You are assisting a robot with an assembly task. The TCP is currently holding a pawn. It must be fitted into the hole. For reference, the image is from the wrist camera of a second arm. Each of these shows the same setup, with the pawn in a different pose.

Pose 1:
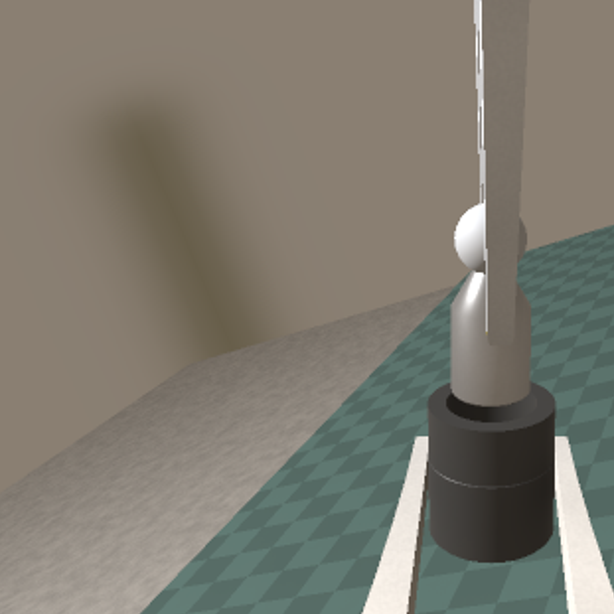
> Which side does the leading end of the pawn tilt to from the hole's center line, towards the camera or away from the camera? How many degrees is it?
0°
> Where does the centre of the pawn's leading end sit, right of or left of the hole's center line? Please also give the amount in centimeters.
Left, 0.01 cm
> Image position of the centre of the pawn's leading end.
[490, 390]
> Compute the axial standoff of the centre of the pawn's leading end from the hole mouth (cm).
0.24 cm

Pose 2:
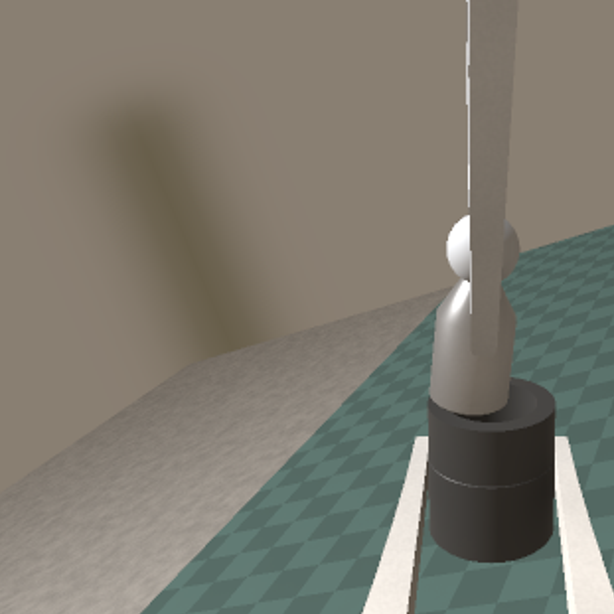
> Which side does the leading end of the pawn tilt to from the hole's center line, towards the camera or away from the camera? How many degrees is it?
Away, 4°
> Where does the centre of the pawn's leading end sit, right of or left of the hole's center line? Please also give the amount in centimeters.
Left, 0.47 cm
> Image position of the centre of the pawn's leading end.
[468, 396]
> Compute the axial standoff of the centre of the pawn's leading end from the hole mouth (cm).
0.10 cm

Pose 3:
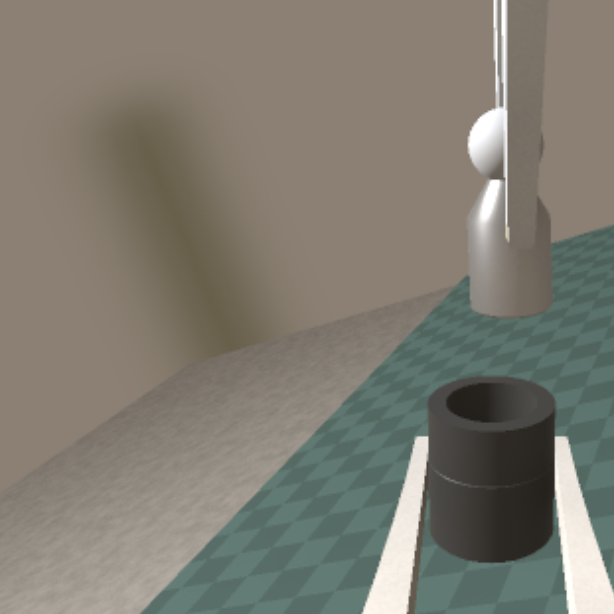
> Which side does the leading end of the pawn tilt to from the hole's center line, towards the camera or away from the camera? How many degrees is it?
Towards, 1°
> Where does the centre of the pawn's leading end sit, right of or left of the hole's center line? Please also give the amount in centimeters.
Right, 0.40 cm
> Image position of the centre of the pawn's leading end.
[511, 306]
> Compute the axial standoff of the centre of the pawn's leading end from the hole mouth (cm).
2.16 cm

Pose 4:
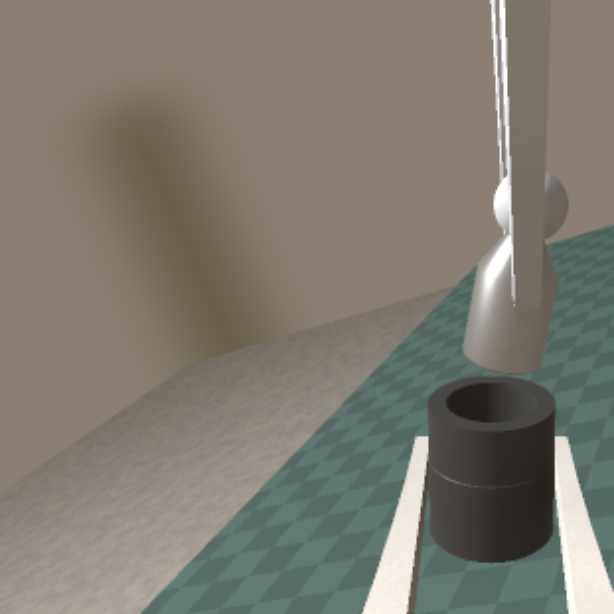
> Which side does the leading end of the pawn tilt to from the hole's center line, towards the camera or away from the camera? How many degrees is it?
Away, 2°
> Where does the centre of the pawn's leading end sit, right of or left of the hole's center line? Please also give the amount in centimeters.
Right, 0.21 cm
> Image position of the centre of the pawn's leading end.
[501, 357]
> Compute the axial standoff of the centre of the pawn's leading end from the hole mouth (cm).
1.05 cm

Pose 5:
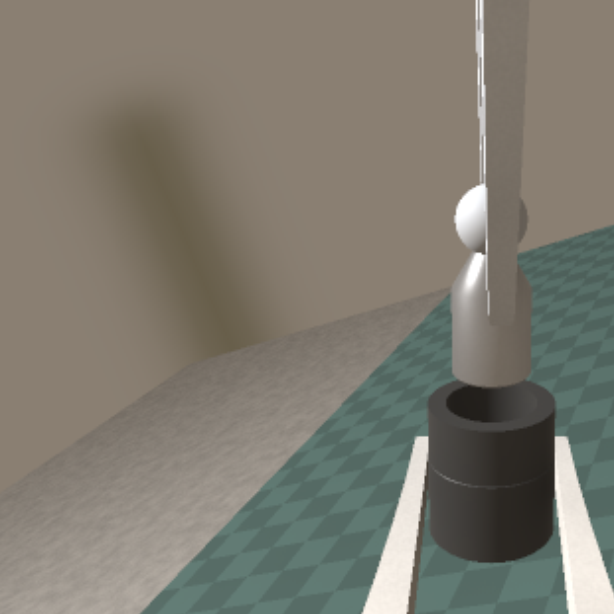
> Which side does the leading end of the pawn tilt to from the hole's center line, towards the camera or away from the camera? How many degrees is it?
0°
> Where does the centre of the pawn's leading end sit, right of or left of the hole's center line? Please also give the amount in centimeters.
0.00 cm
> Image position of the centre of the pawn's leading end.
[491, 372]
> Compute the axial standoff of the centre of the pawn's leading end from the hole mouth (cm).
0.63 cm

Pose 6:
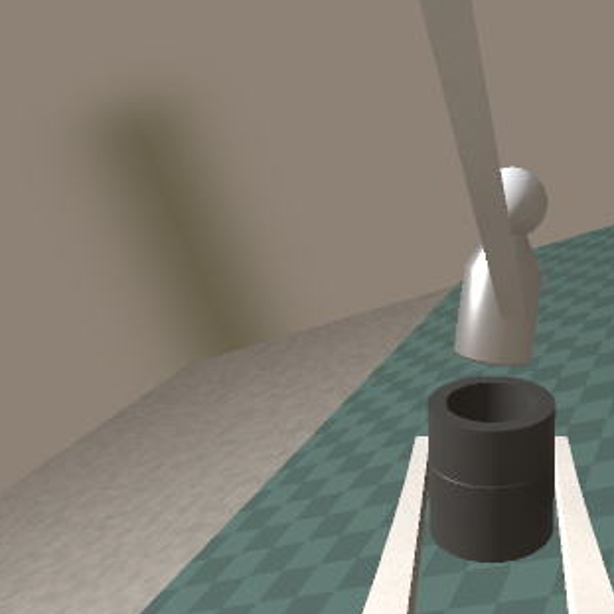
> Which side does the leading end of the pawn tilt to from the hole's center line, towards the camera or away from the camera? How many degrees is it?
Towards, 8°
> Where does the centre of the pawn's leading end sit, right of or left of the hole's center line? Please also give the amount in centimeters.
Right, 0.03 cm
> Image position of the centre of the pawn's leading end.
[492, 355]
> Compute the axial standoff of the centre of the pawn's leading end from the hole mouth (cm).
0.91 cm

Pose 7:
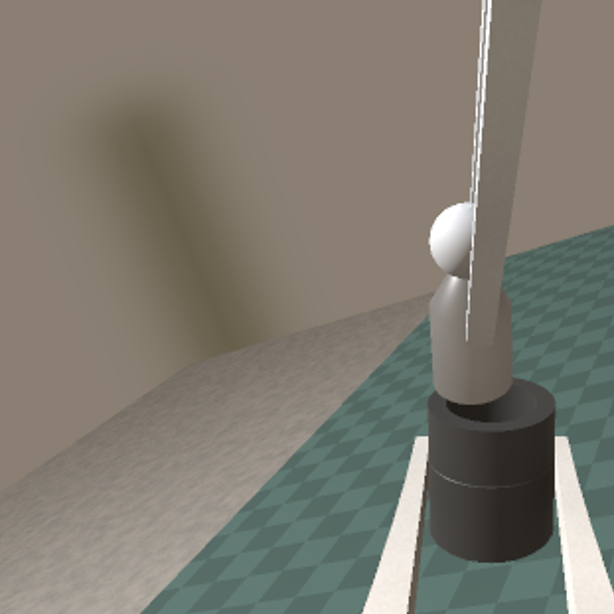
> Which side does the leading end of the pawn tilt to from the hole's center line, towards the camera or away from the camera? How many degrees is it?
Away, 12°
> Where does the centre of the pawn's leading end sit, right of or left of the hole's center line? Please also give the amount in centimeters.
Left, 0.38 cm
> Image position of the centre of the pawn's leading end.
[473, 381]
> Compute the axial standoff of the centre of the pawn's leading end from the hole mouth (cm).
0.44 cm

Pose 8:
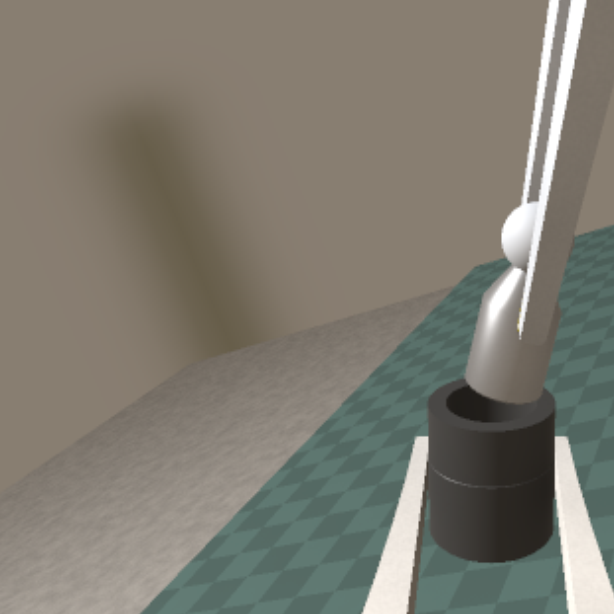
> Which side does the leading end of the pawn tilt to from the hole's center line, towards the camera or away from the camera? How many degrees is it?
Away, 1°
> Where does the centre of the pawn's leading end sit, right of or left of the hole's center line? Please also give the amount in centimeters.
Right, 0.23 cm
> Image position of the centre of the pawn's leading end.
[502, 385]
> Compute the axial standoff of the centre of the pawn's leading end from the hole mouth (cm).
0.34 cm
